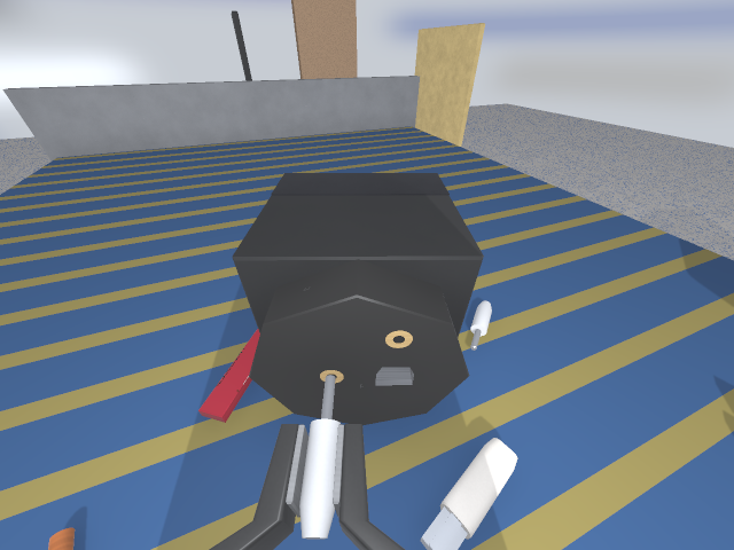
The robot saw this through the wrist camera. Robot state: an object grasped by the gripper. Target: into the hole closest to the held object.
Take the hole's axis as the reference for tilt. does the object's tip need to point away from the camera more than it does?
yes
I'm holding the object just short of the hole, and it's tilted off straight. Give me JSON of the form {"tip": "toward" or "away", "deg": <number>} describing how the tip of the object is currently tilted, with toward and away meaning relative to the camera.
{"tip": "toward", "deg": 5.6}
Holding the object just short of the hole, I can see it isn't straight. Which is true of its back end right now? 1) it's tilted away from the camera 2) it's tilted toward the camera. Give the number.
1
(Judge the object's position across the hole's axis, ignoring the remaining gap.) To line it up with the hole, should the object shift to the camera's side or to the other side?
the other side
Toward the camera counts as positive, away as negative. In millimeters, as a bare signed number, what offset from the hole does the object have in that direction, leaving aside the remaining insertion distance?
4
